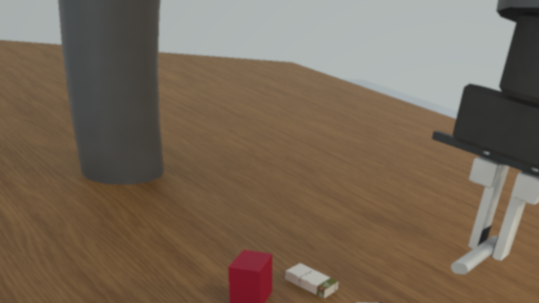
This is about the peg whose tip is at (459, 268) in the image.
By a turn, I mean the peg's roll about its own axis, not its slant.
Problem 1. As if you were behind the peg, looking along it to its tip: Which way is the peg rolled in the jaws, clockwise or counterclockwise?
clockwise

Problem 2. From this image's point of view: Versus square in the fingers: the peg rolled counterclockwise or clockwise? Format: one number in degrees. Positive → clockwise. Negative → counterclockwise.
-18

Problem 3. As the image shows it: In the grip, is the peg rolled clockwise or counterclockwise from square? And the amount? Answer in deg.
18 degrees counterclockwise

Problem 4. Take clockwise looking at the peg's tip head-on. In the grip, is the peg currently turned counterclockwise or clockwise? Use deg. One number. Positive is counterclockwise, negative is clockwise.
+18
